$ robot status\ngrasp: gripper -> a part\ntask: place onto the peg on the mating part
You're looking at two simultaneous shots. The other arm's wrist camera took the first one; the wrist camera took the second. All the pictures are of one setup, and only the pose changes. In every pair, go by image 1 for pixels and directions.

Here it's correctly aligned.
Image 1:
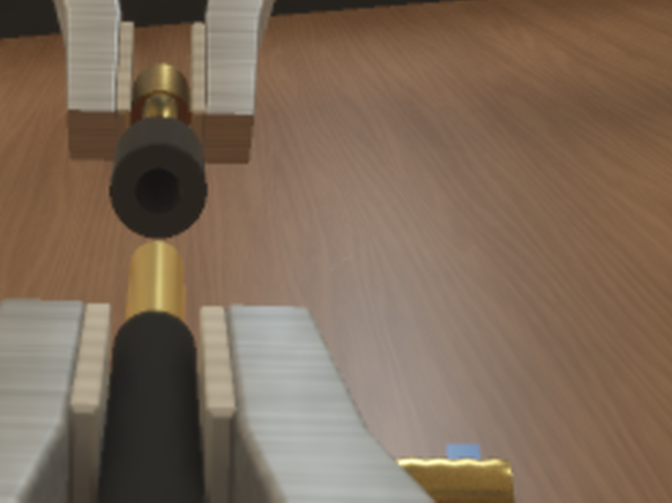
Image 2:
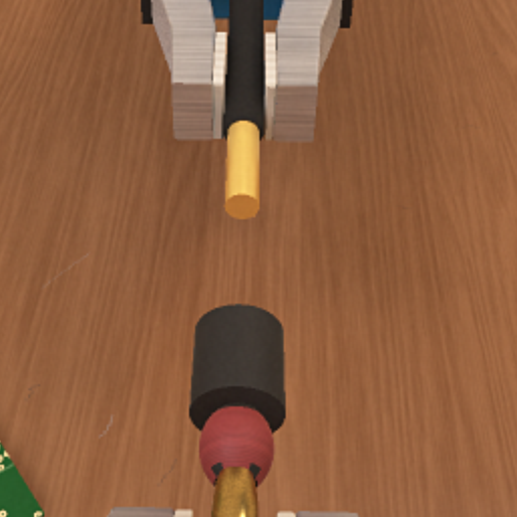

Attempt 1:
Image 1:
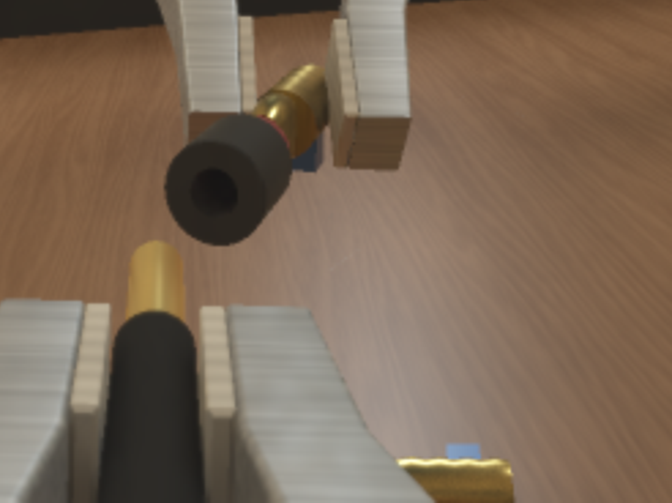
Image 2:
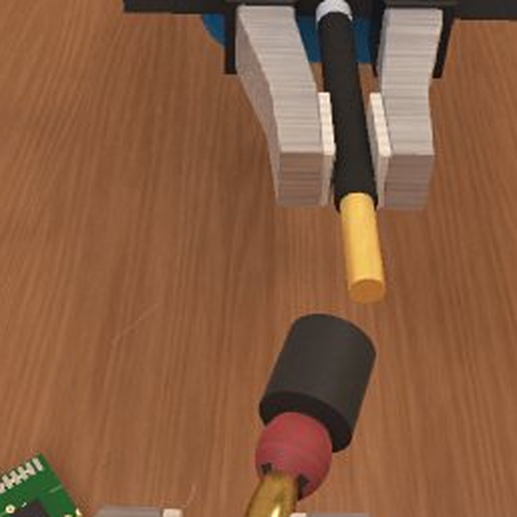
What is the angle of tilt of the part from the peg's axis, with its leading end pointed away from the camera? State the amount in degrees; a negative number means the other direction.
-1.5
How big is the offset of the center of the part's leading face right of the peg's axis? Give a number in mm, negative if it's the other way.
+7.6
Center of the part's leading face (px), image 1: [214, 193]
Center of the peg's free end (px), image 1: [156, 267]

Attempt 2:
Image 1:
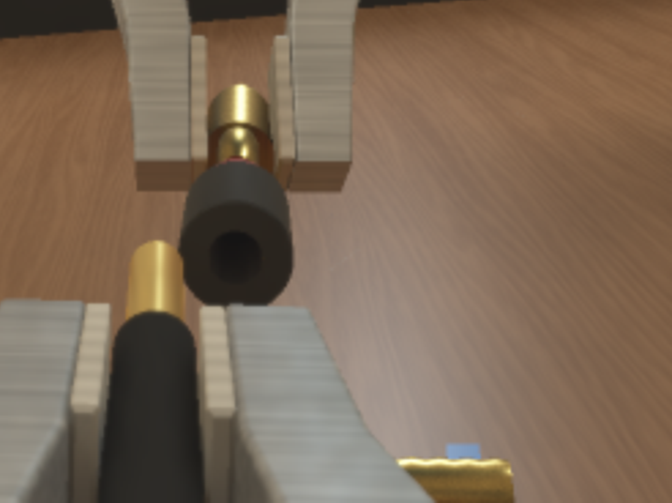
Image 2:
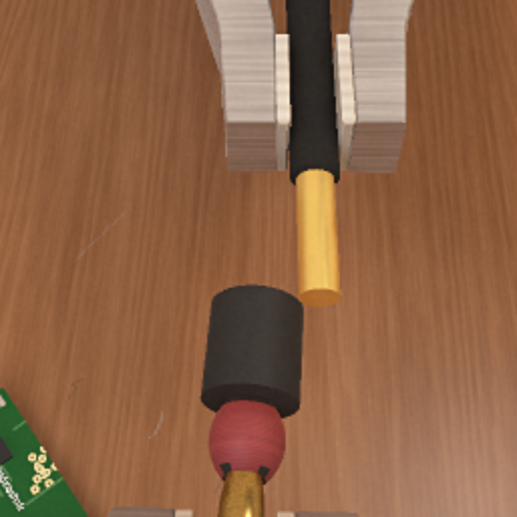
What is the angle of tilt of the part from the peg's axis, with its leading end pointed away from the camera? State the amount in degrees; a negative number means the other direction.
+1.2
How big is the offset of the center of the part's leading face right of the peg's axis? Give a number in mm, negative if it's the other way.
+9.6
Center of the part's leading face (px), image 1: [235, 257]
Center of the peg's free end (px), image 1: [156, 267]

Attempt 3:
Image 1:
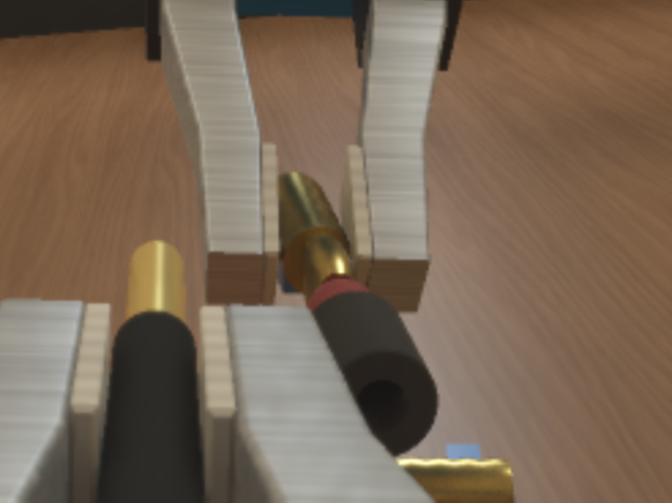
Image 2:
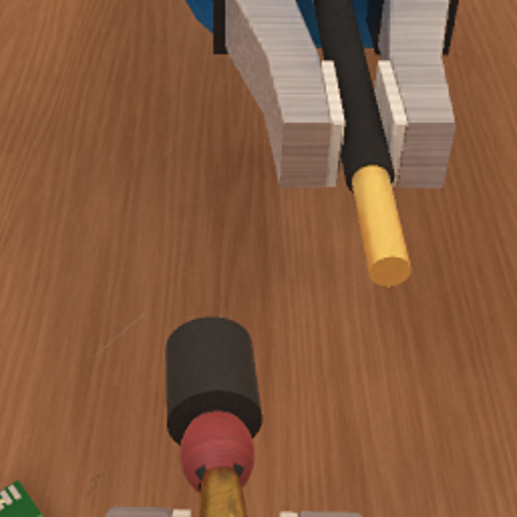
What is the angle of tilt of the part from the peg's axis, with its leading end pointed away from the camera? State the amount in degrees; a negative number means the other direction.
+4.8
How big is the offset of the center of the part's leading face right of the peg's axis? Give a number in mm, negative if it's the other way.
+23.3
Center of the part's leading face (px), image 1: [381, 406]
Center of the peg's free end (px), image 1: [156, 267]

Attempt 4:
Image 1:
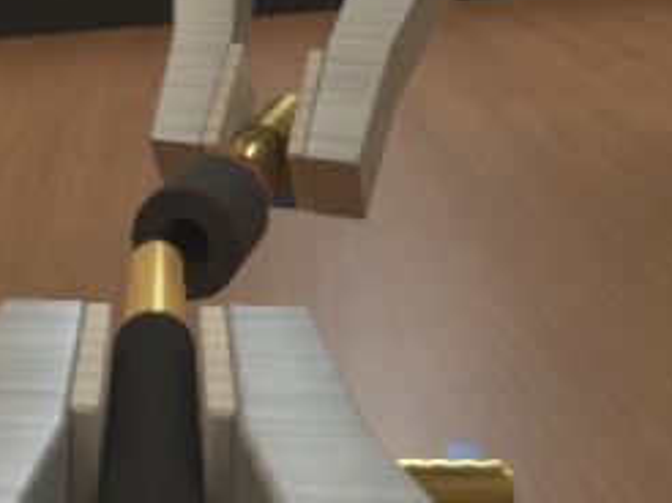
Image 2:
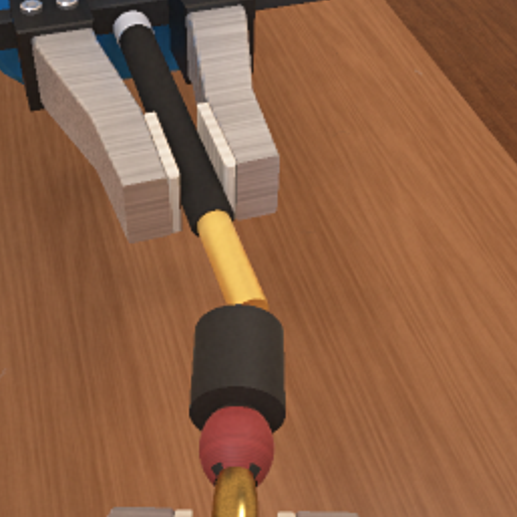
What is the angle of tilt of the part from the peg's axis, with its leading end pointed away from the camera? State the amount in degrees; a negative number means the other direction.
-0.8
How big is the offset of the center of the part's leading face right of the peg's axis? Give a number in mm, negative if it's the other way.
+3.4
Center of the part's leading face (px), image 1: [184, 244]
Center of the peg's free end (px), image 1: [156, 267]
